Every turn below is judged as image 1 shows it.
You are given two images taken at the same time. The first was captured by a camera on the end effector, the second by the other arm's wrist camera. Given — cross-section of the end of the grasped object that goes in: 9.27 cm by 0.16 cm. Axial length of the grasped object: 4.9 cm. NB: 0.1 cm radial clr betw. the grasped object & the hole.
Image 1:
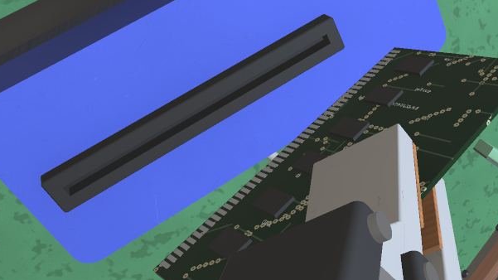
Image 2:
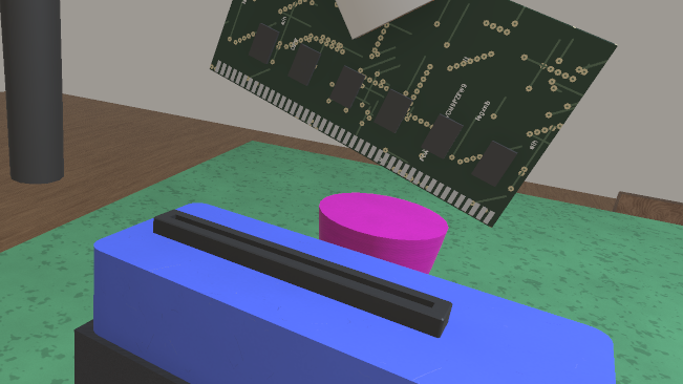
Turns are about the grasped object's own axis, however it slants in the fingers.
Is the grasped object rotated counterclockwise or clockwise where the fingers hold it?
clockwise
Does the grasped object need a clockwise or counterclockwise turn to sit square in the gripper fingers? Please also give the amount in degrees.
11.8° counterclockwise
